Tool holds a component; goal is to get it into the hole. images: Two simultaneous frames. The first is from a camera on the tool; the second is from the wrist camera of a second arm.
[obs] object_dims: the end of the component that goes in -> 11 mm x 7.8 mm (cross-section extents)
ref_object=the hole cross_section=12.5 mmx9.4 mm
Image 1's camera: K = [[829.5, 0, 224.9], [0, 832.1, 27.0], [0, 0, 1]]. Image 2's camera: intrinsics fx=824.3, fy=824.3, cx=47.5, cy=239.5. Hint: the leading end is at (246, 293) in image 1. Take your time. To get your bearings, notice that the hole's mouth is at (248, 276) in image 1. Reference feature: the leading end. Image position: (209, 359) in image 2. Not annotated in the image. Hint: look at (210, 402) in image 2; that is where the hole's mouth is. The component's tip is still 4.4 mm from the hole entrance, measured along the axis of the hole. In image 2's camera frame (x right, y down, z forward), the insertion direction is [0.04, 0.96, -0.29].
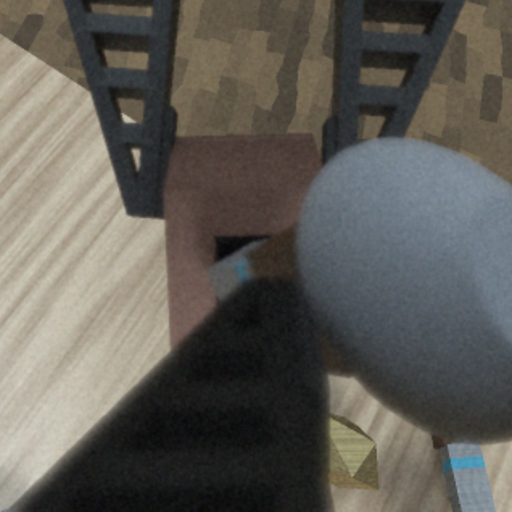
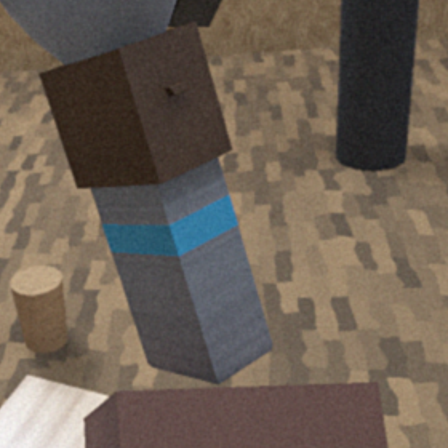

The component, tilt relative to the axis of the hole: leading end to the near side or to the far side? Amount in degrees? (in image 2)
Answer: Far side, 32°

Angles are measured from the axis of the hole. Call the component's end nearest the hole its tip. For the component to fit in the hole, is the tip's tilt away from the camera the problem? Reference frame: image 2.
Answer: Yes

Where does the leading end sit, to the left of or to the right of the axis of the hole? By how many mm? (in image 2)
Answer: Right, 0.4 mm

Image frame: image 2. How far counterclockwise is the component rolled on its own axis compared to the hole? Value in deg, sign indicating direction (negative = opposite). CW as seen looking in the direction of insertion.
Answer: 23

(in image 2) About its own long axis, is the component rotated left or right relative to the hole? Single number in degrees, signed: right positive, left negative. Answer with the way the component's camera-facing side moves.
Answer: 23

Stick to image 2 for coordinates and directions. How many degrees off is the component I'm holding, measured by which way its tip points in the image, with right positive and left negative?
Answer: 11°

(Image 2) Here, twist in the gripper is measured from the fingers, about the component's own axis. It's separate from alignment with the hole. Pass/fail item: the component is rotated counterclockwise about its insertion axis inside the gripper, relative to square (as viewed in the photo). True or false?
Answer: True

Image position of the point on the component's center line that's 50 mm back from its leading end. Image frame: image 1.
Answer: (439, 284)

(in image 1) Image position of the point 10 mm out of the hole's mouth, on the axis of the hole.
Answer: (250, 313)

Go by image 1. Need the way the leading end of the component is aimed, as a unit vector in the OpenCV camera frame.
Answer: [-0.30, 0.30, 0.91]

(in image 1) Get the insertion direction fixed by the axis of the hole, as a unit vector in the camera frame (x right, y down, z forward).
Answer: [0.00, -0.18, 0.98]

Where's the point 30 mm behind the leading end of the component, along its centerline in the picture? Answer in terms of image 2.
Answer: (123, 80)

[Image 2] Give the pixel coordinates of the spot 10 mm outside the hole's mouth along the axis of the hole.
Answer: (200, 306)

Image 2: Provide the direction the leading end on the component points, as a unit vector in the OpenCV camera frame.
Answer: [0.32, 0.92, 0.21]

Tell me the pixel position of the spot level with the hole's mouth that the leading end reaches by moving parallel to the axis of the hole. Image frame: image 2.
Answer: (213, 402)

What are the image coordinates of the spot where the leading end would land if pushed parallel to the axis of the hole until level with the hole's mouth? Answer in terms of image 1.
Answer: (245, 278)
